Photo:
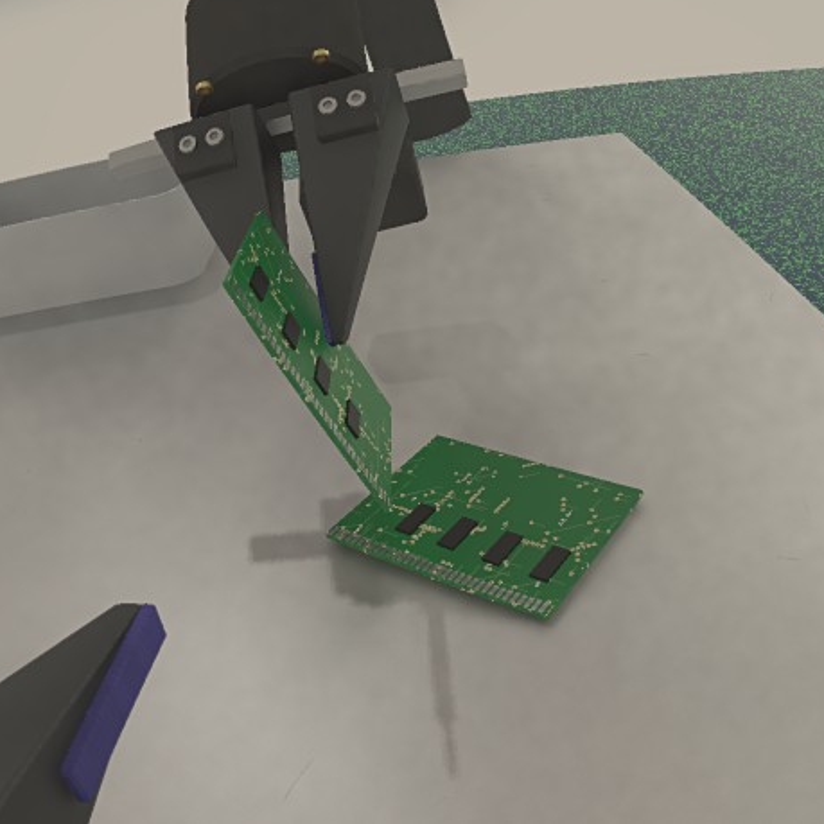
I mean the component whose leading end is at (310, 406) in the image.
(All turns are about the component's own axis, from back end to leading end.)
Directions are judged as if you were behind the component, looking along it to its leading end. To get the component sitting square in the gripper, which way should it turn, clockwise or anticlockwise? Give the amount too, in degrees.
anticlockwise, 15.6°
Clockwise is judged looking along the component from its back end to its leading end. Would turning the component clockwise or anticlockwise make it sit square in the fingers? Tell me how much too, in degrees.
anticlockwise, 15.6°
